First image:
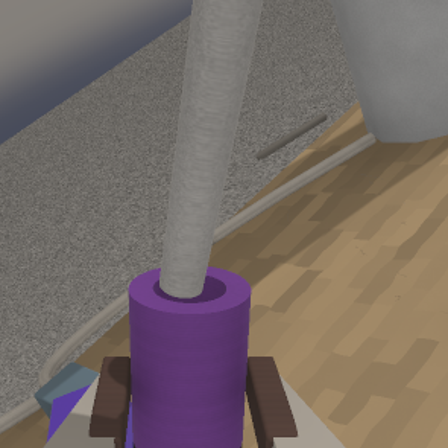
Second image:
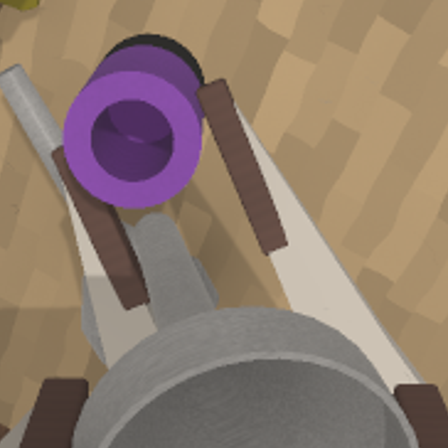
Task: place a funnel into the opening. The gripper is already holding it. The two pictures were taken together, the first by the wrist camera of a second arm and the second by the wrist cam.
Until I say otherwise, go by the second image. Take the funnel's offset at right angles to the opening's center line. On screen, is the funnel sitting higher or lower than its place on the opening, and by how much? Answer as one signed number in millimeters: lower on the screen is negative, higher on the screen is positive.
-13.4 mm
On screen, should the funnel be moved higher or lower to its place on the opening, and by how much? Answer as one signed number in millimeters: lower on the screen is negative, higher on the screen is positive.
+13.4 mm
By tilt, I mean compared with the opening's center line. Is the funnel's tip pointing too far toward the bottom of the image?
No
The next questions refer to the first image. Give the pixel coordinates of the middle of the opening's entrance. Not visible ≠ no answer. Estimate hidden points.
x=189, y=287
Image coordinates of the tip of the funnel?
x=180, y=285
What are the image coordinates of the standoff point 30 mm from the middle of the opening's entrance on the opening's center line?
x=192, y=115
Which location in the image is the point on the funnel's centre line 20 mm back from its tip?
x=200, y=167
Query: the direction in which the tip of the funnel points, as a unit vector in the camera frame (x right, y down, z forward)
[-0.13, 0.80, 0.58]
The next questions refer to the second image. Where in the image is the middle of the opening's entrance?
x=132, y=141
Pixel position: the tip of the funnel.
x=155, y=233
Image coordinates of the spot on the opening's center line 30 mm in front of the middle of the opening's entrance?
x=116, y=186
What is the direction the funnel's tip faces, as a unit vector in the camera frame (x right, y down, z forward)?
[-0.22, -0.44, 0.87]
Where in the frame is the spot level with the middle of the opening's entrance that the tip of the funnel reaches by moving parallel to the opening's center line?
x=157, y=222
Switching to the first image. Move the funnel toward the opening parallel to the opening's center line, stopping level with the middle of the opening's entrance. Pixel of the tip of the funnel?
x=180, y=321
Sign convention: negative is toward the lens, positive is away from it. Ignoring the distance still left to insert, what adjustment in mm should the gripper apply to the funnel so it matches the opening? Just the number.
13.8
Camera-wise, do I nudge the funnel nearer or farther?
farther
